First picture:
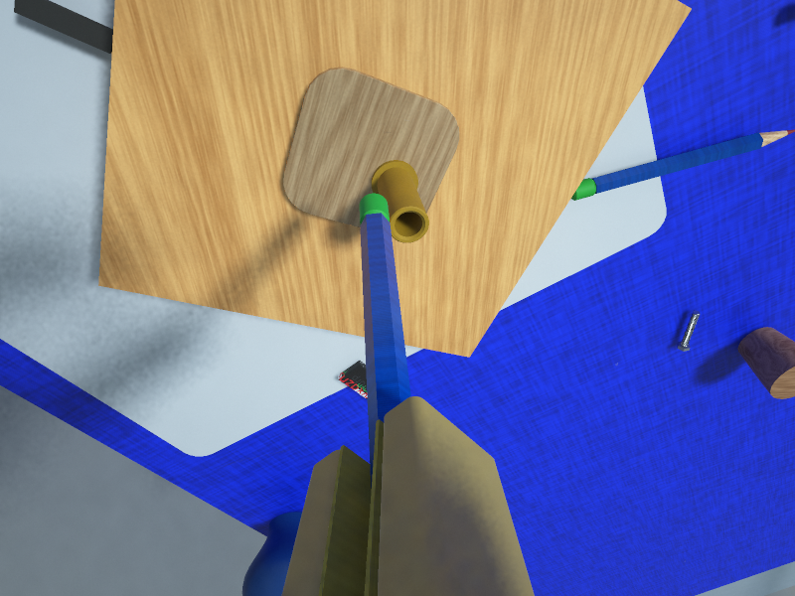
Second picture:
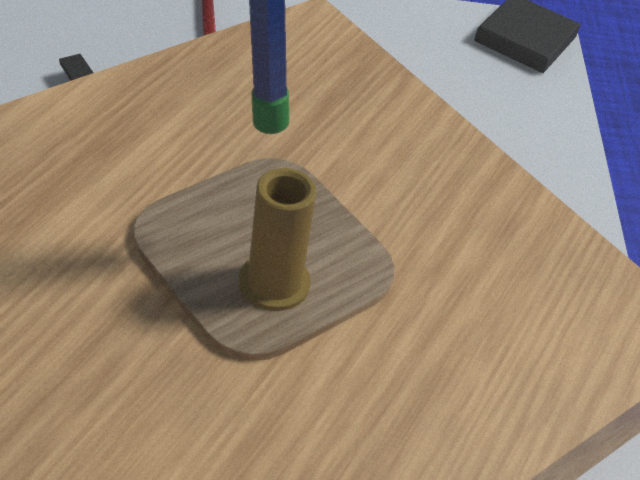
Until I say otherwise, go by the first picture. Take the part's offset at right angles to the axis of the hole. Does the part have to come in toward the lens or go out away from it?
out
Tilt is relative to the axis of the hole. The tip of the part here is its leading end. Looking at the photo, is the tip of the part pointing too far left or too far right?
It's pointing too far right.
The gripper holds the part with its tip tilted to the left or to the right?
The tip is tilted to the right.
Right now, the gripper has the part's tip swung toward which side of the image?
Right
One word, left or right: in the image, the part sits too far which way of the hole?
left
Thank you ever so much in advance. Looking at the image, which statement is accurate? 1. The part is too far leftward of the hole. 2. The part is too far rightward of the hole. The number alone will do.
1
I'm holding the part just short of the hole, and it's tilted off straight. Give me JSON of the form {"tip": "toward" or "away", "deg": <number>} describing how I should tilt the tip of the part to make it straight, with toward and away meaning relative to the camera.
{"tip": "away", "deg": 4.5}
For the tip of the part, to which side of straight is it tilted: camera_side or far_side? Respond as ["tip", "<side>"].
["tip", "camera_side"]
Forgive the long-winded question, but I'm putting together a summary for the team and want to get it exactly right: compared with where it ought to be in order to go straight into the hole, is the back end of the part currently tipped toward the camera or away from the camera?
Away
